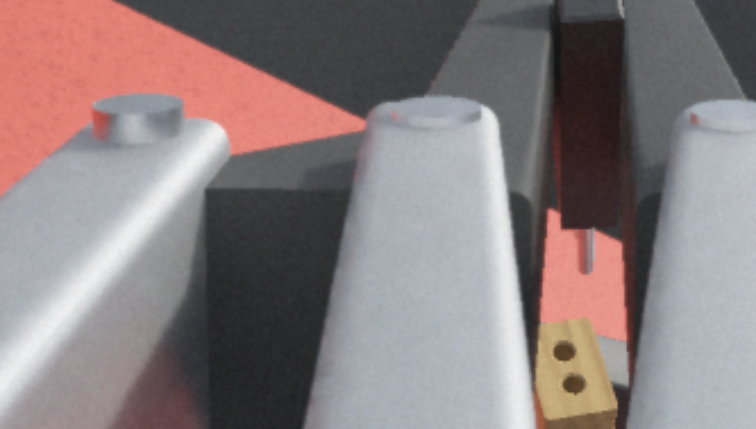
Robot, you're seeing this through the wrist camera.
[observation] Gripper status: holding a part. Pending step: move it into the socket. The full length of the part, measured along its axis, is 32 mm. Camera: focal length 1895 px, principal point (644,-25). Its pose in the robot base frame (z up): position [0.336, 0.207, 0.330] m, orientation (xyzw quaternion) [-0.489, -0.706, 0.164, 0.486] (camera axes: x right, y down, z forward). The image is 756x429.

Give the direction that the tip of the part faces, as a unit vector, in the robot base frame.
[-0.21, 0.48, -0.85]
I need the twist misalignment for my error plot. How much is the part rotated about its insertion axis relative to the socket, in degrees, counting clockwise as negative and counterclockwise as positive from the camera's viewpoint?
-9°
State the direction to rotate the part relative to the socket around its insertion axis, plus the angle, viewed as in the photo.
counterclockwise, 9°
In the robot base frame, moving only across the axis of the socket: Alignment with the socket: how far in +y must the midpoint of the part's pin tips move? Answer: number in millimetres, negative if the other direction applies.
0.3
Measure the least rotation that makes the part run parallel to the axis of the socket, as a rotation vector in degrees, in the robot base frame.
[-5, -4, -1]
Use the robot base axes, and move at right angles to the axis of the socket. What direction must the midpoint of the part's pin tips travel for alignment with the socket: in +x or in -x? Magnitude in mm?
+x, 3.7 mm
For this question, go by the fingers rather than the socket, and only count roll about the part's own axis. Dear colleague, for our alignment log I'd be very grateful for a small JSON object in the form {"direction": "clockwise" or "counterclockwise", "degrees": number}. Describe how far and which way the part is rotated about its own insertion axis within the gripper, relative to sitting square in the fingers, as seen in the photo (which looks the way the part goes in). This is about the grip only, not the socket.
{"direction": "counterclockwise", "degrees": 6}
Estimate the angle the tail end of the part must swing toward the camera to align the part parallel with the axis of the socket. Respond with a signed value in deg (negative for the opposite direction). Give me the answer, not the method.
-4
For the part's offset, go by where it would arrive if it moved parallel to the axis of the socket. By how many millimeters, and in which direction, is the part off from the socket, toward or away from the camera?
3.7 mm away from the camera
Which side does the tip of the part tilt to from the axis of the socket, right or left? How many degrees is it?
Right, 5°
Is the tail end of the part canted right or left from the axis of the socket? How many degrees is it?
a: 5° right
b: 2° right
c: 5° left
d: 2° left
c
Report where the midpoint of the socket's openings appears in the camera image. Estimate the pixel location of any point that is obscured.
(568,367)
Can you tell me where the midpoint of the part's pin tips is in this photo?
(583,251)
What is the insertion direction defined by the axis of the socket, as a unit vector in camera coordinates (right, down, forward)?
[-0.12, 0.75, 0.65]
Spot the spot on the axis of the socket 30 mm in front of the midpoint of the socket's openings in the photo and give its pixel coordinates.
(603,123)
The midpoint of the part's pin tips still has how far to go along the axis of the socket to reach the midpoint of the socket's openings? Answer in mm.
10.9 mm
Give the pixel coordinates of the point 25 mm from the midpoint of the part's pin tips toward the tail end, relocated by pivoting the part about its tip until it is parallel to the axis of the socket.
(615,33)
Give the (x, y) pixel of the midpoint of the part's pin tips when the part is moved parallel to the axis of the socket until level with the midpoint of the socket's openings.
(571,333)
